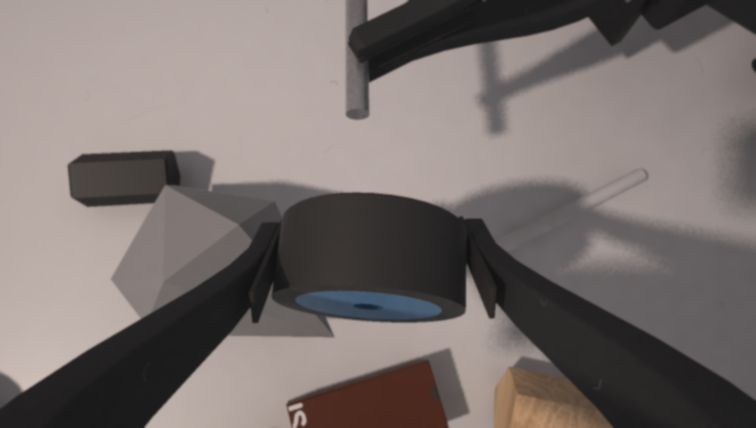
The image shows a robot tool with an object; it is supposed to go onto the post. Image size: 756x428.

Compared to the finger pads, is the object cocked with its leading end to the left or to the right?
right
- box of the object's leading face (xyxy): [283, 190, 466, 252]

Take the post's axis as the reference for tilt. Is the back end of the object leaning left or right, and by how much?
Left, 5°

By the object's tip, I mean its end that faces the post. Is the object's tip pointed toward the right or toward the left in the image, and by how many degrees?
Toward the right, 5°
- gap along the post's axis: 32.2 mm
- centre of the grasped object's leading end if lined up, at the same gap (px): (358, 227)
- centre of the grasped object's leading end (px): (374, 226)
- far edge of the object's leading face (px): (373, 251)
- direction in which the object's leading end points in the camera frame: [0.07, -0.94, 0.35]
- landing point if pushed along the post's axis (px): (372, 113)

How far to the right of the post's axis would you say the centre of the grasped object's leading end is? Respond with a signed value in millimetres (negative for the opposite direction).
4.1

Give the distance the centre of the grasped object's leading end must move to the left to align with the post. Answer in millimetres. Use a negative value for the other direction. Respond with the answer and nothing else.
4.1
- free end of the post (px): (357, 114)
